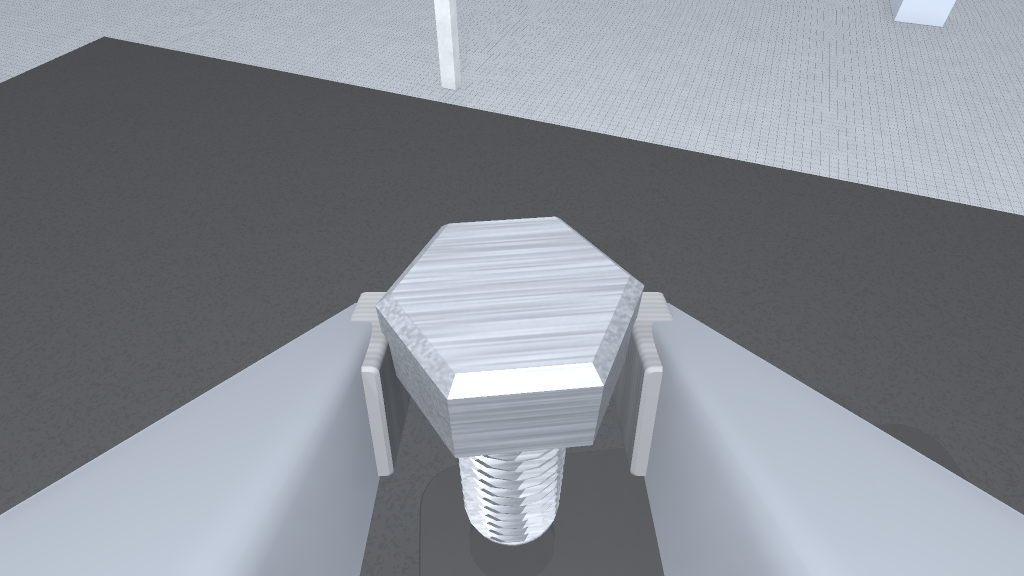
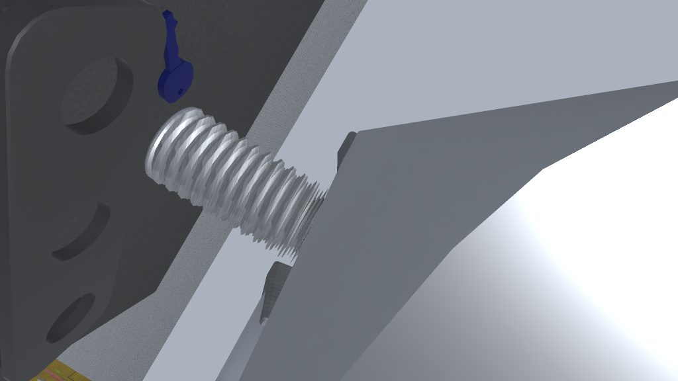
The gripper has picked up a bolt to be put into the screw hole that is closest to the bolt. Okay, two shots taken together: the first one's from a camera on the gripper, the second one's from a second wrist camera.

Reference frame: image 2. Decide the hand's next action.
It's lined up and straight, so slide it straight in.
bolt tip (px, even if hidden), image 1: (512, 499)
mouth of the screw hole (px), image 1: (512, 537)
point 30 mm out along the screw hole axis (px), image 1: (512, 475)
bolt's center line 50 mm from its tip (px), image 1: (512, 346)
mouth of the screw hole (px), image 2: (100, 97)
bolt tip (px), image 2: (173, 142)
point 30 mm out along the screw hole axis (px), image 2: (210, 164)
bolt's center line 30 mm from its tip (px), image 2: (284, 209)
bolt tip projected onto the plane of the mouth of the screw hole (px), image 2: (100, 97)
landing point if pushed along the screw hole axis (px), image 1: (512, 537)
